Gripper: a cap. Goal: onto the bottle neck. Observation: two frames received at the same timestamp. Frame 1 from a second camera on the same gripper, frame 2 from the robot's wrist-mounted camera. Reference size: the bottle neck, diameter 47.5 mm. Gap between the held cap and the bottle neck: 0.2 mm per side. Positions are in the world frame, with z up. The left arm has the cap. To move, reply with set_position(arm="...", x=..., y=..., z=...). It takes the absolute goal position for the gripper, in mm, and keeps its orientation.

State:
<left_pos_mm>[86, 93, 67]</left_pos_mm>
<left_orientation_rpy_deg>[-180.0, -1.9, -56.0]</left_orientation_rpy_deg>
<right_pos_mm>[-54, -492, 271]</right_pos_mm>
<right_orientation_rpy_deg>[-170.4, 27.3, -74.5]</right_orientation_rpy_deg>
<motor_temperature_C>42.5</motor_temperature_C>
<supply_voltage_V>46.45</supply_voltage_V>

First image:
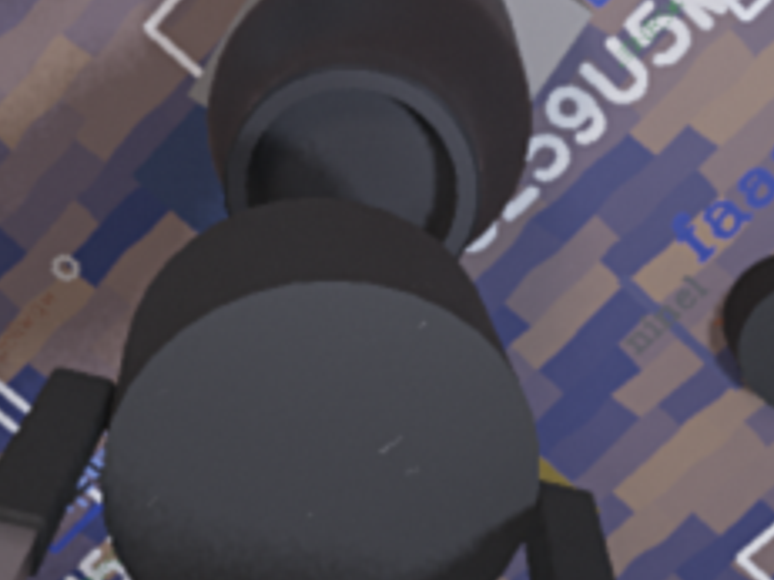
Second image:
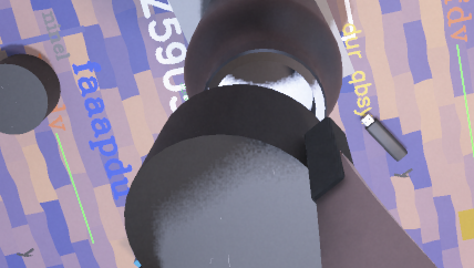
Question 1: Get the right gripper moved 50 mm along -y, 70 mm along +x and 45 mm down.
set_position(arm="right", x=16, y=-542, z=226)
